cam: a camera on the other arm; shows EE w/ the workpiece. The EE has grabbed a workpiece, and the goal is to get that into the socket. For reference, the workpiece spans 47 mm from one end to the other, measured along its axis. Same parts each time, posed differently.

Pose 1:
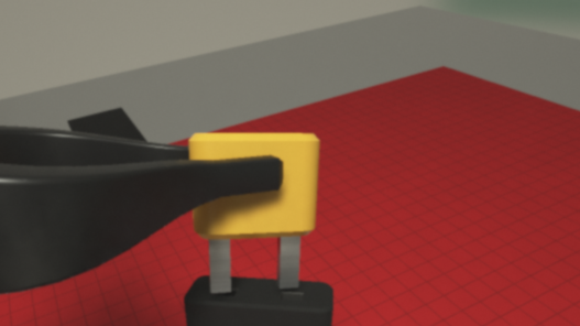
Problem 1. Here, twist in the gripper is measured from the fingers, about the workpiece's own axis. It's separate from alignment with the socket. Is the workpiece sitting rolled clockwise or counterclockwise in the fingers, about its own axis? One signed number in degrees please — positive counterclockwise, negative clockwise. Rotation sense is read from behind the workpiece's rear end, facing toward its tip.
-14
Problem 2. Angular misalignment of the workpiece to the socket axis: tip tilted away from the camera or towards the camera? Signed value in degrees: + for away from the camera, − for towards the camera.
-7
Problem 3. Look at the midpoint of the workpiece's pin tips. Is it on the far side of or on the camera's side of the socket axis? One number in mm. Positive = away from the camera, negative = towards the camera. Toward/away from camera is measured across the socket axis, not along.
-2
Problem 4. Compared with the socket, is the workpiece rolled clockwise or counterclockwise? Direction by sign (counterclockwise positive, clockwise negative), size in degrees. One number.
20
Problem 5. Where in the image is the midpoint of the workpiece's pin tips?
(254, 289)

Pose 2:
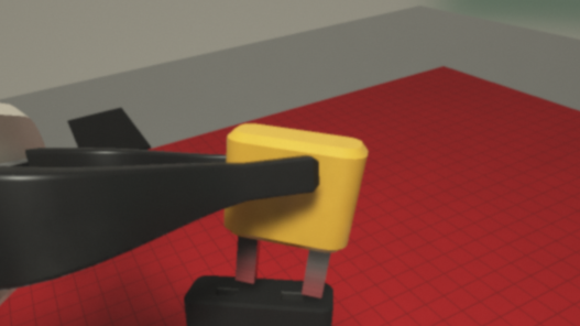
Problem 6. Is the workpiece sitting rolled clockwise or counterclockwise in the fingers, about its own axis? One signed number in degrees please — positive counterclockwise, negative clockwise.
-24
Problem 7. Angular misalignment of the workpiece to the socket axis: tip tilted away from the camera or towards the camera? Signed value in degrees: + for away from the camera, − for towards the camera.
5
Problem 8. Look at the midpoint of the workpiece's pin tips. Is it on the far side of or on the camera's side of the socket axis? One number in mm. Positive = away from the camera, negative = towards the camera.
-1
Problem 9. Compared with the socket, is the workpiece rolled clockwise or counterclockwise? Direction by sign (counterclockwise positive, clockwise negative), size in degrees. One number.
-6
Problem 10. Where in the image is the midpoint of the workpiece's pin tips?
(278, 287)

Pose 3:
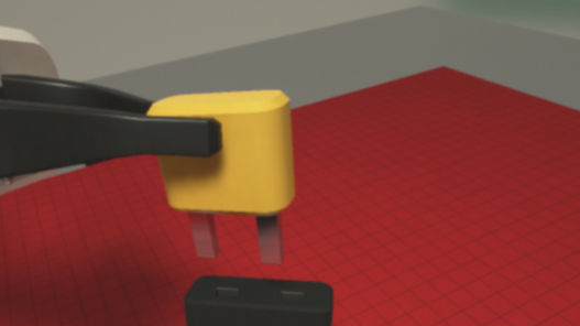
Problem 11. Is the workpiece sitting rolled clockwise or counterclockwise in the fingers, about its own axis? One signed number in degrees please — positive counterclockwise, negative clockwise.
-13
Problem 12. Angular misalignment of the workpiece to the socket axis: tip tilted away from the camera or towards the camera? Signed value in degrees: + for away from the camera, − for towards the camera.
7
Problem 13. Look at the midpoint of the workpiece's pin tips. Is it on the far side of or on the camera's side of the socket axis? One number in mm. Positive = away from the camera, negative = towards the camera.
1
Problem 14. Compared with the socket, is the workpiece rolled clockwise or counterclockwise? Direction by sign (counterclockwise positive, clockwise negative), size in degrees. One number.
-11
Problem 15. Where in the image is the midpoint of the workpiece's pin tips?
(240, 258)

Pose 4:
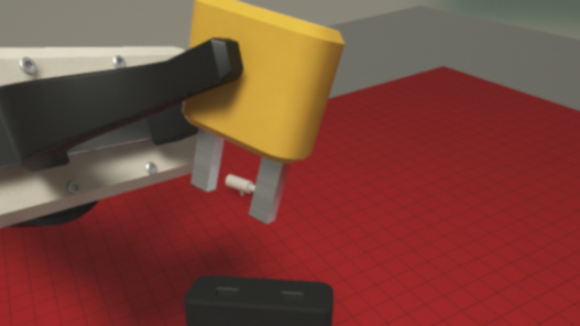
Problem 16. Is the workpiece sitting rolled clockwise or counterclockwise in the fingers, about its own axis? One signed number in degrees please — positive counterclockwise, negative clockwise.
3
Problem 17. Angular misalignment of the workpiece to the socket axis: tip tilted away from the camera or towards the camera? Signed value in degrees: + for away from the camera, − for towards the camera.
8
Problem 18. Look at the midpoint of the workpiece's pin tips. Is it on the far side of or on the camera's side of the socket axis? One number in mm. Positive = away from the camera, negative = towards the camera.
-1
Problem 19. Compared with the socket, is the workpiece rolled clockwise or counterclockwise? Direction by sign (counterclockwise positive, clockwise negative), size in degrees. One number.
-26
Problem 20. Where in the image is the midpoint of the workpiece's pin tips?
(231, 202)

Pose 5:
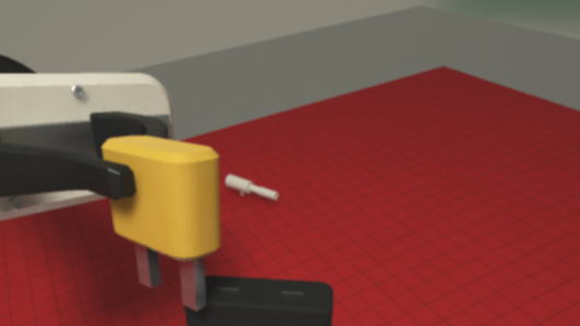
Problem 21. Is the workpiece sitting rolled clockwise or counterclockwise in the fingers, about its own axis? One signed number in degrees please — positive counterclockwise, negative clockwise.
4
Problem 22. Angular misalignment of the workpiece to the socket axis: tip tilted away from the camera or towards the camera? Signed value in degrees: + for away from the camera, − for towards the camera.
1
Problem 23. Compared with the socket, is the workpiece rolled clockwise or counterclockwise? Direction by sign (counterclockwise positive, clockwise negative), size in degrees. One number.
-31
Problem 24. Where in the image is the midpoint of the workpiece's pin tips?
(171, 295)

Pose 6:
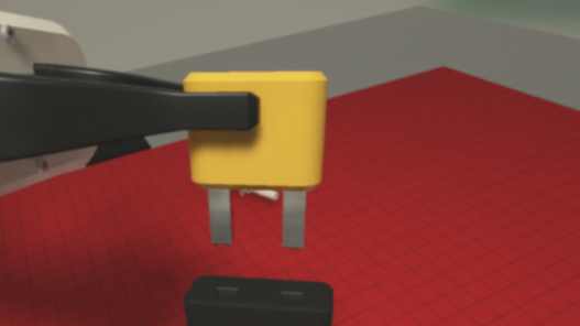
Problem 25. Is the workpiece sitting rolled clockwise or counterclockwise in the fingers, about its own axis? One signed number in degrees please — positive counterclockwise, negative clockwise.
0
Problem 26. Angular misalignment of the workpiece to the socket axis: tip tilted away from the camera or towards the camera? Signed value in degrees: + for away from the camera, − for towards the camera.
0
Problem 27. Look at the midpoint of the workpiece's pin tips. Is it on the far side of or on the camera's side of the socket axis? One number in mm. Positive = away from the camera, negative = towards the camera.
0
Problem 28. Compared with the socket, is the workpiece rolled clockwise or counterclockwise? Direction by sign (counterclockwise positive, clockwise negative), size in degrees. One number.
0
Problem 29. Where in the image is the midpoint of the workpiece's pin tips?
(257, 244)

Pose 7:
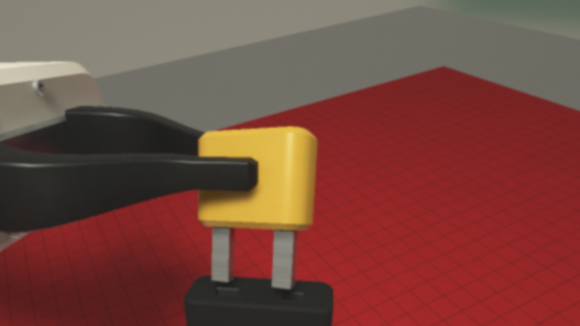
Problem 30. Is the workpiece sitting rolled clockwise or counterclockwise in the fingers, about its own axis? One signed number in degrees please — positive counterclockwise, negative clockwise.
-16
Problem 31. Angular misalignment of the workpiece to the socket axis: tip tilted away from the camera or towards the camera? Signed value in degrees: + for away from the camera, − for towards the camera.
-18
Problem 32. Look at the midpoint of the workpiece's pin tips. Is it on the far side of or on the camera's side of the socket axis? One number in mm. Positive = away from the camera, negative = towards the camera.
0
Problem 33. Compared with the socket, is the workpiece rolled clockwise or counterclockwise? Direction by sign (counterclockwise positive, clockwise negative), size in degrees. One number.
-16
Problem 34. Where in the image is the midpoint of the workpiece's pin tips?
(252, 285)

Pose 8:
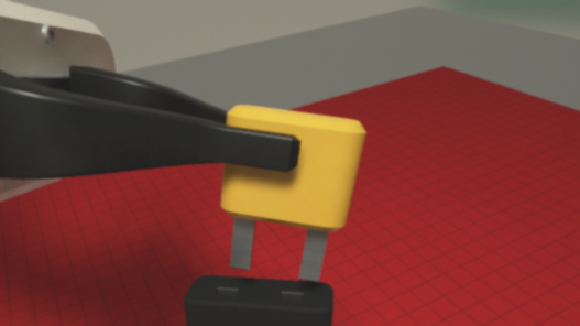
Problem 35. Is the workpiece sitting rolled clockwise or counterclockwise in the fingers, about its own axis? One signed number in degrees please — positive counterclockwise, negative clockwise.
0
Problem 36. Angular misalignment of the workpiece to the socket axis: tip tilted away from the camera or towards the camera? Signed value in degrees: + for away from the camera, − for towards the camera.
1
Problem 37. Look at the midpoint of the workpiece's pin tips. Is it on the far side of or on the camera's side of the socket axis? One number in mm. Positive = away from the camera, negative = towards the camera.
-1
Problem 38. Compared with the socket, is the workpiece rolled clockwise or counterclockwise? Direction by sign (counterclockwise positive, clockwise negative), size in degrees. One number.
0
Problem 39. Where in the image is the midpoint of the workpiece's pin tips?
(274, 272)
